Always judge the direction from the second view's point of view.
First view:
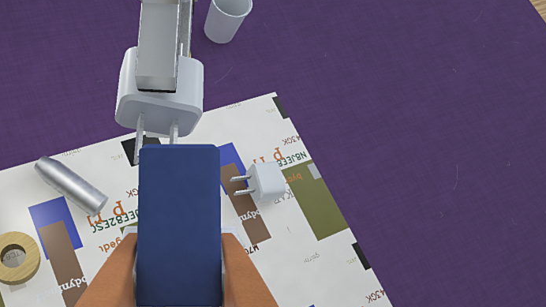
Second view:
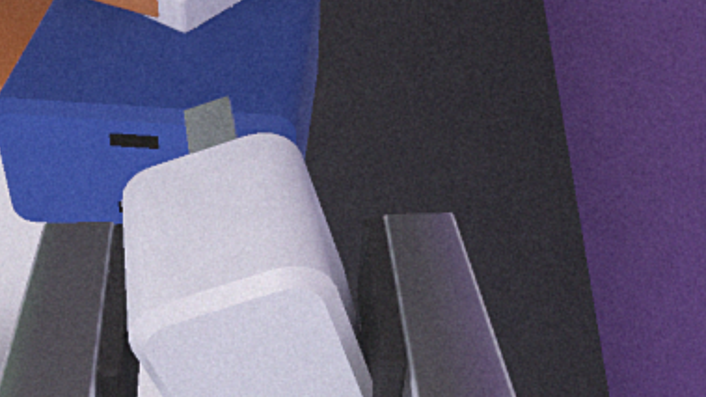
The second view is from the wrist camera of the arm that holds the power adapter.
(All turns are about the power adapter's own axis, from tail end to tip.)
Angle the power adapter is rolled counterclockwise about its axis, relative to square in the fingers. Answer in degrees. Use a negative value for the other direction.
17
